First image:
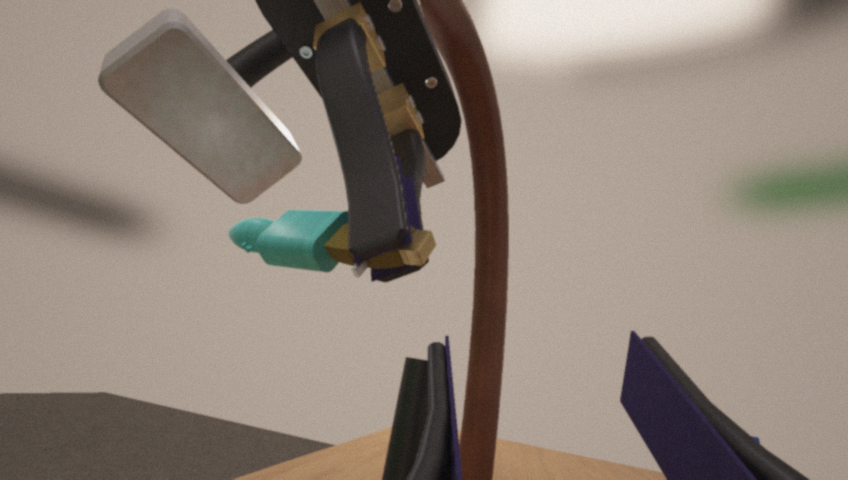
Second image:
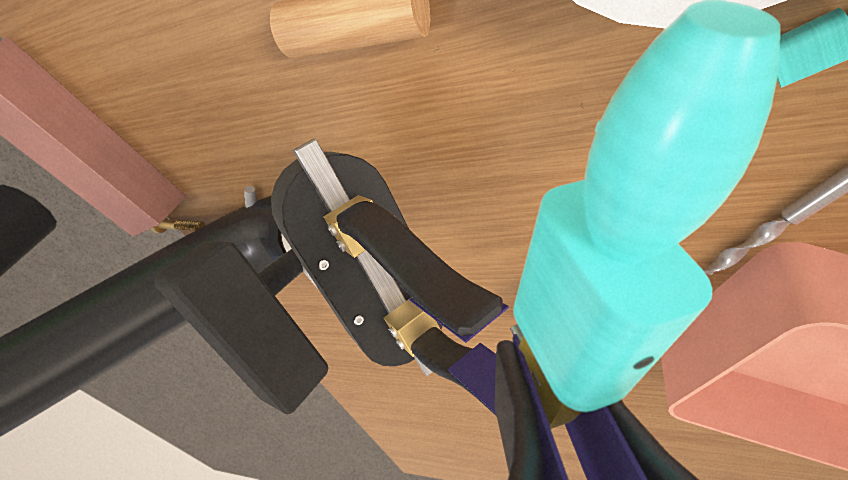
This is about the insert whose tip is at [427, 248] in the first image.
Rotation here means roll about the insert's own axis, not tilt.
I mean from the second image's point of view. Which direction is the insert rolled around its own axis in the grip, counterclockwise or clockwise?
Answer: counterclockwise
